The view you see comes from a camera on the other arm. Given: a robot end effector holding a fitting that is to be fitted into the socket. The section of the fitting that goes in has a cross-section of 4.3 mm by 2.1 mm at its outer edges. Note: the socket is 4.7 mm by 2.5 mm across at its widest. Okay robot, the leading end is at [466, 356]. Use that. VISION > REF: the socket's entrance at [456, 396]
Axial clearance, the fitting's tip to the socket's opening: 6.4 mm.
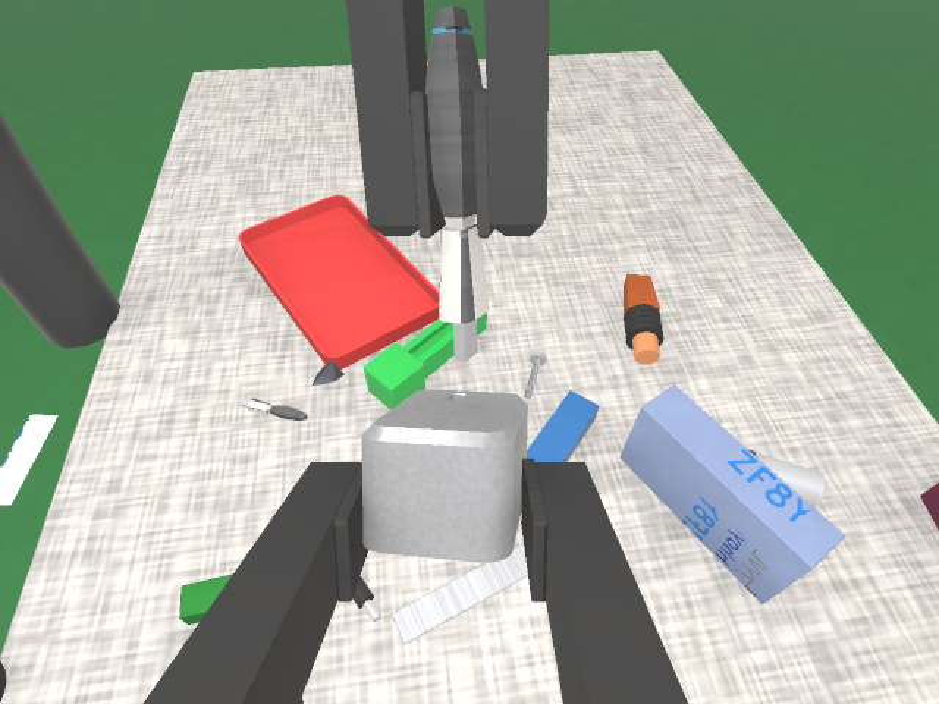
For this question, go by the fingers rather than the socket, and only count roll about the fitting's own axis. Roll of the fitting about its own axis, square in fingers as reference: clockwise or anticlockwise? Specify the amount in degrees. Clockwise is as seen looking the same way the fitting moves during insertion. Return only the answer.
clockwise, 18°
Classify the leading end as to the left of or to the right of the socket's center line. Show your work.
Leading end at [466, 356], socket at [456, 396]
Gap along the axis ≈ 6.4 mm
Pushed straight in, it lands at [465, 396]
Its miss has a component of 9.1 px to the right
Scale that way ≈ 6.35 px/mm
Offset = 9.1 / 6.35 = 1.4 mm
Answer: right
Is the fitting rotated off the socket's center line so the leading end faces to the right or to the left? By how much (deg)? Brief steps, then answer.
Leading end at [466, 356]
30 mm back along its center line: [457, 153]
If it were straight, that would be at [468, 157]
The difference has a component of 10.9 px to the left
At about 6.99 px/mm, that's 10.9 / 6.99 = 1.6 mm
Its rear end leans asin(1.6 / 30) = 3° that way, so its leading end points to the right
Answer: right, 3°
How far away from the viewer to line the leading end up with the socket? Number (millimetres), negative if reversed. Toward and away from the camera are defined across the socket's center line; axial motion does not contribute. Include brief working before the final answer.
Leading end at [466, 356], socket at [456, 396]
Gap along the axis ≈ 6.4 mm
Pushed straight in, it lands at [465, 396]
Its miss has a component of 0.3 px toward the viewer
Scale that way ≈ 1.3 px/mm
Offset = 0.3 / 1.3 = 0.2 mm
Answer: 0.2
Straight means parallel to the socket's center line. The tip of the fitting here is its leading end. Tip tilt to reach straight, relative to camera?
14° toward the camera.
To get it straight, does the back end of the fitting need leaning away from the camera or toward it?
Away from the camera
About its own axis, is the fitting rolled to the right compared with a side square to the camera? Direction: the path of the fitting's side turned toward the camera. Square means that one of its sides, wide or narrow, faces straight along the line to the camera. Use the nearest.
no
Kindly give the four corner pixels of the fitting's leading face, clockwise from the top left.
[453, 360], [467, 350], [478, 352], [465, 362]
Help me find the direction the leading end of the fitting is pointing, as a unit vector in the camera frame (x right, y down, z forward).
[0.03, 0.93, 0.36]
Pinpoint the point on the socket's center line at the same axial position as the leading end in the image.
[457, 356]
